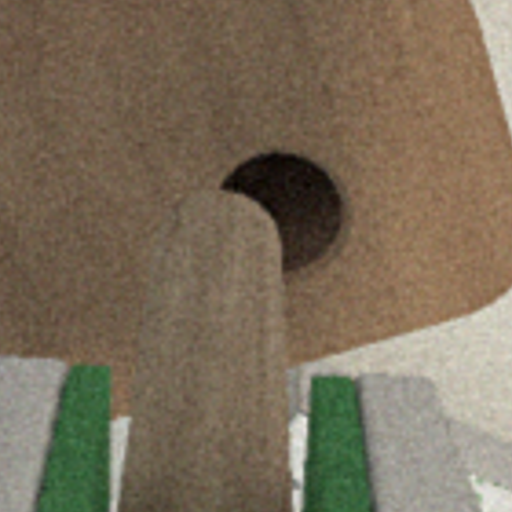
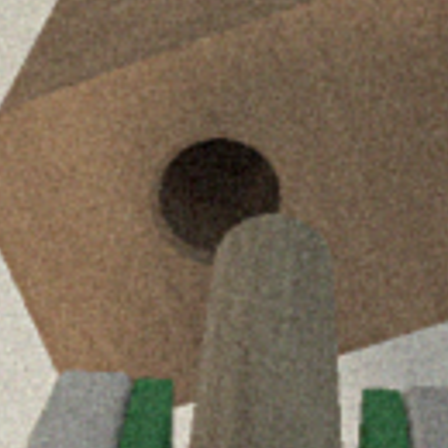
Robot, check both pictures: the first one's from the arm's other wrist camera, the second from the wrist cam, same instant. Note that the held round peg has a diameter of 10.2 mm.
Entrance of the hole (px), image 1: (277, 217)
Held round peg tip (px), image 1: (217, 250)
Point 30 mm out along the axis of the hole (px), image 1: (275, 373)
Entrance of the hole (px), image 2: (220, 200)
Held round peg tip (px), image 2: (273, 270)
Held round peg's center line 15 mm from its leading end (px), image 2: (270, 347)
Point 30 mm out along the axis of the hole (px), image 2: (209, 341)
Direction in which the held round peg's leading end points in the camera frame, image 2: [0.02, -0.45, 0.89]
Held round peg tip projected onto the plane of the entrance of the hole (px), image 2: (272, 219)
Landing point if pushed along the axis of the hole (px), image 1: (222, 196)

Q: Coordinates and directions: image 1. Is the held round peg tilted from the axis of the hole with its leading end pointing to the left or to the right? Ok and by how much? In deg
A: 1° left

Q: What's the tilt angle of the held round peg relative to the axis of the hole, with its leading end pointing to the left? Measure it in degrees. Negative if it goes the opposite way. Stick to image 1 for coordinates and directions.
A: 1

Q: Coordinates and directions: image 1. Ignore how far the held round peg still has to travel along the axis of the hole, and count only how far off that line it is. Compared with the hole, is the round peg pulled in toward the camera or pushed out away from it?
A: Pulled in

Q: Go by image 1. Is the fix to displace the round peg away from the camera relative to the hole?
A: Yes

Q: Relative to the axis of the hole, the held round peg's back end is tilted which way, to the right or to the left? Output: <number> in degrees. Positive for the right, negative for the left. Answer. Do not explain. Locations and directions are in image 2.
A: -1
